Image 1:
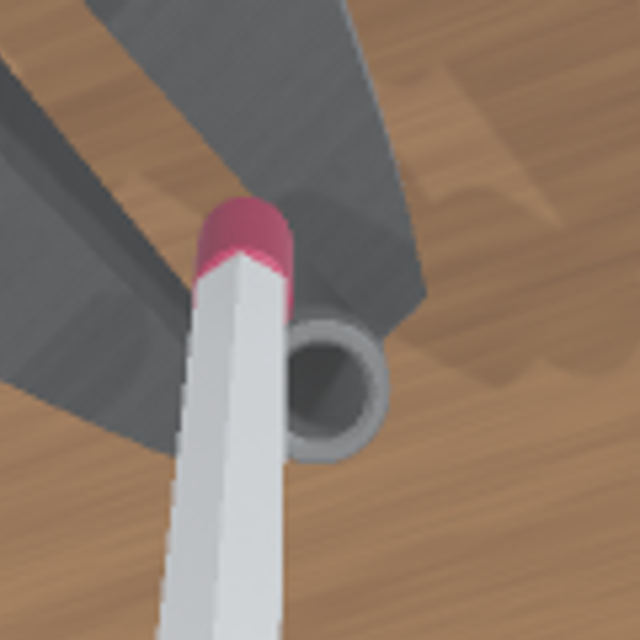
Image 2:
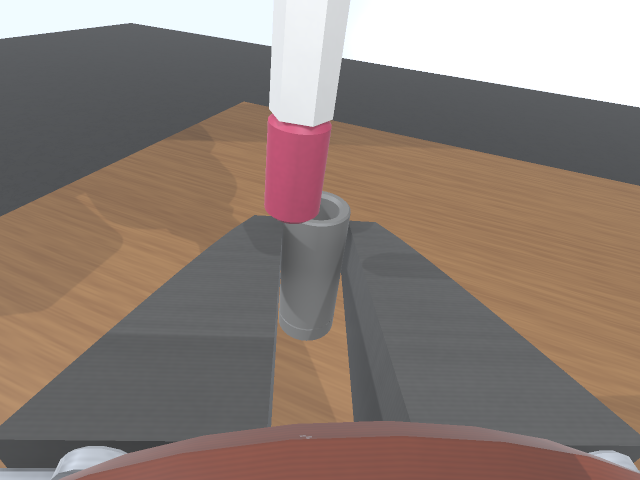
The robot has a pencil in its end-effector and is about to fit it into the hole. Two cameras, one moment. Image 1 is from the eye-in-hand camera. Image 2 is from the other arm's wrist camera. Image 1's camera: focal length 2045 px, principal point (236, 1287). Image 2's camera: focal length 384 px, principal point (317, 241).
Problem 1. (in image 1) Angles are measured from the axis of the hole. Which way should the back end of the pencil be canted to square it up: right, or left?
It should be canted right.
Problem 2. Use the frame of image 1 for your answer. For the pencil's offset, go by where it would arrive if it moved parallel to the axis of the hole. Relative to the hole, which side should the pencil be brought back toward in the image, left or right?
Right
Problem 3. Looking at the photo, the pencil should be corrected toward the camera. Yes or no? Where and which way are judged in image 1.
No
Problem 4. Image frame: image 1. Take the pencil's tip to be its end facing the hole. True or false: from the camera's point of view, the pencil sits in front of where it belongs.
True
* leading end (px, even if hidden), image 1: (245, 244)
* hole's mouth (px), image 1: (319, 395)
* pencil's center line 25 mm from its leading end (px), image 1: (238, 352)
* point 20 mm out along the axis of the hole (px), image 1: (330, 484)
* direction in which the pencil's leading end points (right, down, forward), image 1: [0.02, -0.70, 0.72]
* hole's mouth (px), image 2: (317, 205)
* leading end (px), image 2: (291, 212)
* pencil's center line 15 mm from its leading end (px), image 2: (300, 112)
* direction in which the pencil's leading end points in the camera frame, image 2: [-0.12, 0.78, 0.61]
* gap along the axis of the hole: 8.7 mm
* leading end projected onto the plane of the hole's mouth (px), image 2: (288, 257)
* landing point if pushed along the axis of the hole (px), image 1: (243, 211)
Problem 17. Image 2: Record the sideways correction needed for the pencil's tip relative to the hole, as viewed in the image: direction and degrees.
Right, 2°
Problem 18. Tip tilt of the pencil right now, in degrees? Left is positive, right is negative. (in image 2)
+2°
